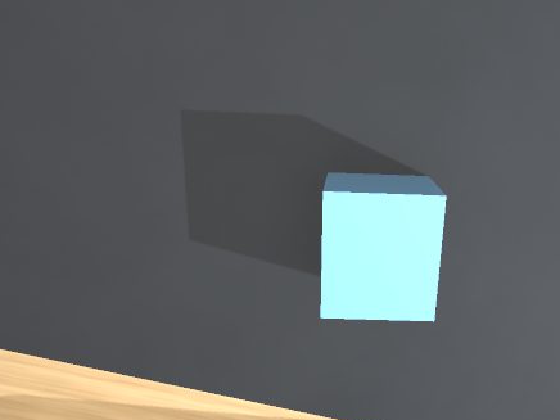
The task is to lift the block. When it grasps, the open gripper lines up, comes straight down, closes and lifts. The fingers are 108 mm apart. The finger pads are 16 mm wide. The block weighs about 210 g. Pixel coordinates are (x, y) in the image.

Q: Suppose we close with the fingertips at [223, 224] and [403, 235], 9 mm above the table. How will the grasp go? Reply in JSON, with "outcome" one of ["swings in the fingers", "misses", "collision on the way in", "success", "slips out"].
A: {"outcome": "collision on the way in"}
